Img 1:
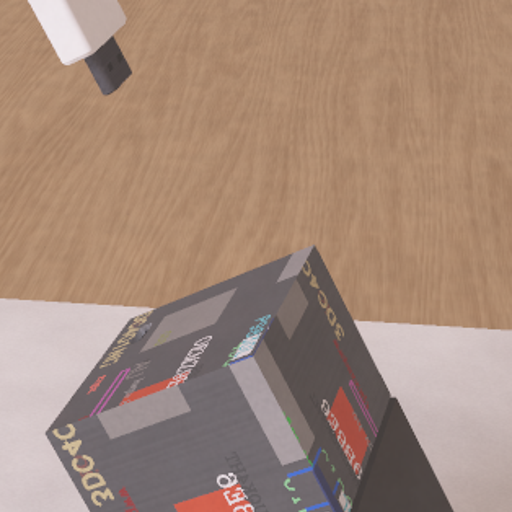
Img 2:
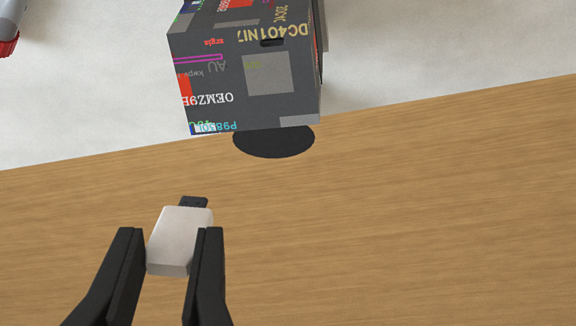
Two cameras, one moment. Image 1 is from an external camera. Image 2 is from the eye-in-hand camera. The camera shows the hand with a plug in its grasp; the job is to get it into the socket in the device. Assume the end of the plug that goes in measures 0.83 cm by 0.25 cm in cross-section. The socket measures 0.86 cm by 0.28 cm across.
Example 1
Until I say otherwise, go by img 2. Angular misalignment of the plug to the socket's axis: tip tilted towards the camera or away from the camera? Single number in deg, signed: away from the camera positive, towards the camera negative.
-3
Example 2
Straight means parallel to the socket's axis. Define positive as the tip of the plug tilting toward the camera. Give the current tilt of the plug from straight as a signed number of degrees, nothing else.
3
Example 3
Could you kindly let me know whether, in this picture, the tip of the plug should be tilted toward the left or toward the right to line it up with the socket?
The tip should be tilted toward the left.
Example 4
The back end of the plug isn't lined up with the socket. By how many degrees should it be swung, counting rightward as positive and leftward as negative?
+3°
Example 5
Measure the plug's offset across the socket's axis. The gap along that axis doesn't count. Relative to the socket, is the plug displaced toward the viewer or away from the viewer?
Away from the viewer
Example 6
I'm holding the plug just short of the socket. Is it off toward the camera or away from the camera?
It's off away from the camera.
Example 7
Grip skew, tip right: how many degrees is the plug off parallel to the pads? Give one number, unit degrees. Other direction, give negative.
8
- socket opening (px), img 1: (140, 333)
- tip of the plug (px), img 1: (118, 84)
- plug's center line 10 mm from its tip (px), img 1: (87, 25)
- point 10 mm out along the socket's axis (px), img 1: (115, 286)
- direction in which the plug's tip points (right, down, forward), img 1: [0.49, 0.81, 0.31]
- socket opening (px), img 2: (272, 42)
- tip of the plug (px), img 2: (194, 199)
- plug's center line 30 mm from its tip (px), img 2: (166, 270)
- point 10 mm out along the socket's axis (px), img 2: (269, 54)
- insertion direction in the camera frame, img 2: [0.06, -0.54, 0.84]
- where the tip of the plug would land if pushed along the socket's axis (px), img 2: (217, 125)
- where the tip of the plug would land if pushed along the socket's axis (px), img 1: (250, 335)
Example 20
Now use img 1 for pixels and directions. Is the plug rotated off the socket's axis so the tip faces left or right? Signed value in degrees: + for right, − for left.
0
